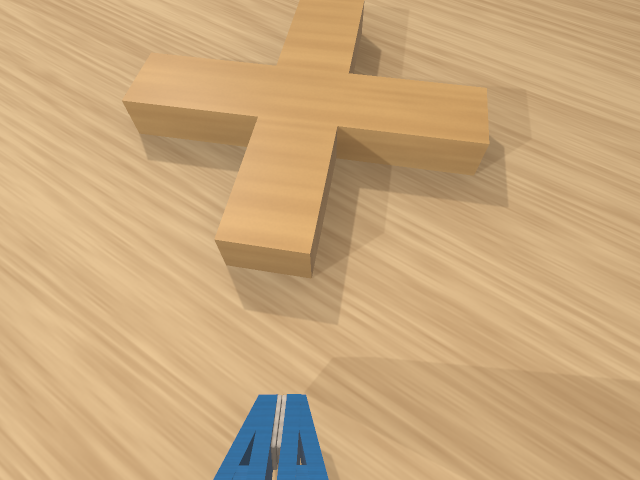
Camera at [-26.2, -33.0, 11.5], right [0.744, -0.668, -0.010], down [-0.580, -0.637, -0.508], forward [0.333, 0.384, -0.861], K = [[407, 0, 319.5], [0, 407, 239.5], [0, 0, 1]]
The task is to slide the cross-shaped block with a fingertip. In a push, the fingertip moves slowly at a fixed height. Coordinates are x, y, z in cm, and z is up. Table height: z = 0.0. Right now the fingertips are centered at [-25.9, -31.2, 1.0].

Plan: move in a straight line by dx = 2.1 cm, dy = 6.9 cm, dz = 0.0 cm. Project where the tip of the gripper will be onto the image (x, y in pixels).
[198, 189]

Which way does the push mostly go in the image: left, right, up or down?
up

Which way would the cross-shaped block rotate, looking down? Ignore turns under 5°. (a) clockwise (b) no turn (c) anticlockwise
a

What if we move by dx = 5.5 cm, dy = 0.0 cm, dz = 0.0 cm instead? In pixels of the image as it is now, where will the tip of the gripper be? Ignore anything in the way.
[430, 269]

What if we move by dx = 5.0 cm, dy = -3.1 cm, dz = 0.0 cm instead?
[513, 363]

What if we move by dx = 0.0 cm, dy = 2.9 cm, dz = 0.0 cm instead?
[214, 319]

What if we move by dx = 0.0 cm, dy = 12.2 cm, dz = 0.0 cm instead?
[67, 135]
